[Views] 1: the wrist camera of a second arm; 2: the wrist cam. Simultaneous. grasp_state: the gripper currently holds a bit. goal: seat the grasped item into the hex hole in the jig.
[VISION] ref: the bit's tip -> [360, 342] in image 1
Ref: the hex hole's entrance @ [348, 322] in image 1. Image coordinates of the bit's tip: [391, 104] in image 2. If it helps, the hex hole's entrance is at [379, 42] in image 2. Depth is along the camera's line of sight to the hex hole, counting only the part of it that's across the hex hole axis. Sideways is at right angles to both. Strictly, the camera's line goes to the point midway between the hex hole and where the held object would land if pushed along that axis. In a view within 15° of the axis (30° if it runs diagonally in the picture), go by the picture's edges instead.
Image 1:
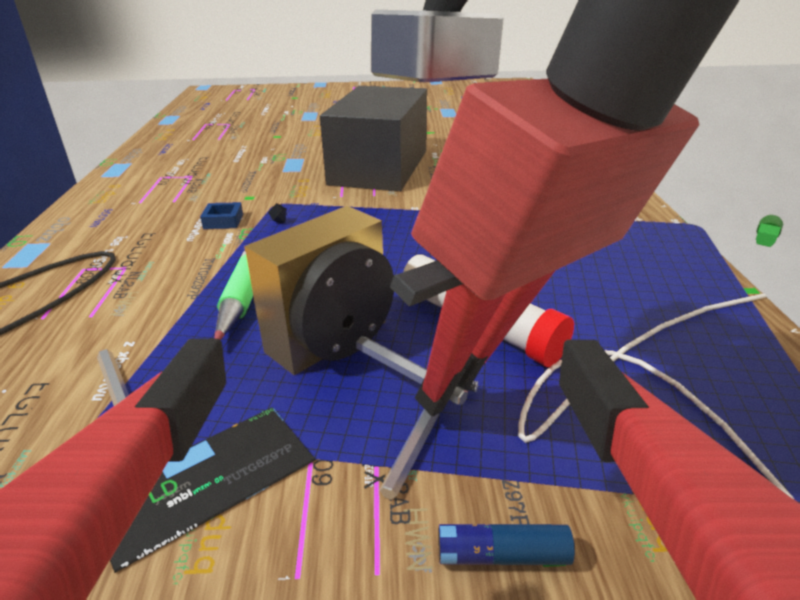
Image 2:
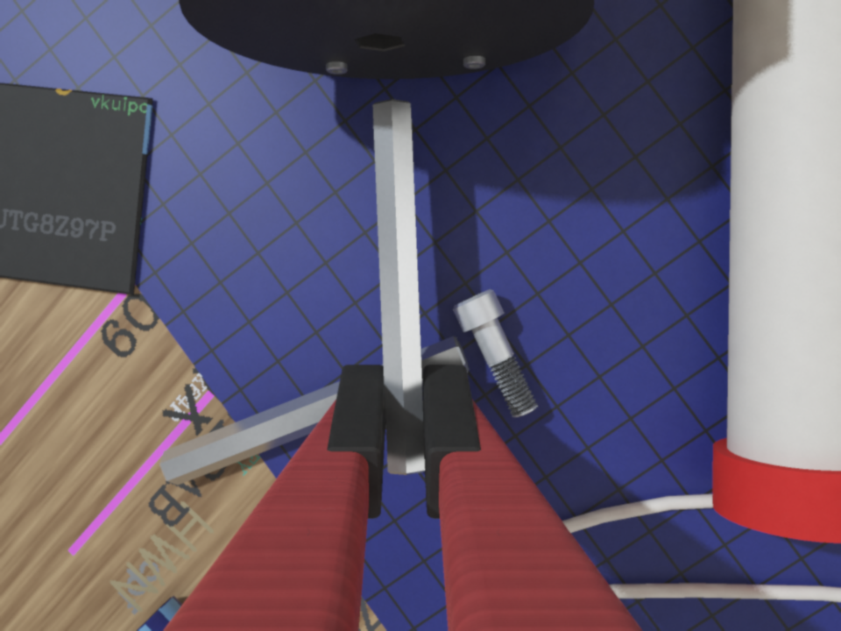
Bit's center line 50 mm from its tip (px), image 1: [430, 380]
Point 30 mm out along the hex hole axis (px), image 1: [386, 345]
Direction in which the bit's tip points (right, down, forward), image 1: [-0.73, -0.33, 0.59]
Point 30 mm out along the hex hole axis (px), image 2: [381, 212]
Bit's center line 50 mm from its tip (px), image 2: [402, 365]
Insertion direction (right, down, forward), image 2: [-0.01, -1.00, -0.05]
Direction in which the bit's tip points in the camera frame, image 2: [-0.04, -1.00, -0.01]
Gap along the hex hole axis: 9 mm
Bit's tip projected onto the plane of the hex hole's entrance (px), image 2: [391, 59]
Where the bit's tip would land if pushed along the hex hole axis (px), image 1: [350, 335]
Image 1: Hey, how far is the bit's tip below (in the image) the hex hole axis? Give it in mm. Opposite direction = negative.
6
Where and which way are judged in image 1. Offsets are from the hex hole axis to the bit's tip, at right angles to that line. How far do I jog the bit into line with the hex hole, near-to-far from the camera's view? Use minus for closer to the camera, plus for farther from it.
-8 mm
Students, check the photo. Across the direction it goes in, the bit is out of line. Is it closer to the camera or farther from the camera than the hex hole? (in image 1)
Farther
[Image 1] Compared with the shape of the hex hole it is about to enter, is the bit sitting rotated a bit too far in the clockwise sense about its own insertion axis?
Yes
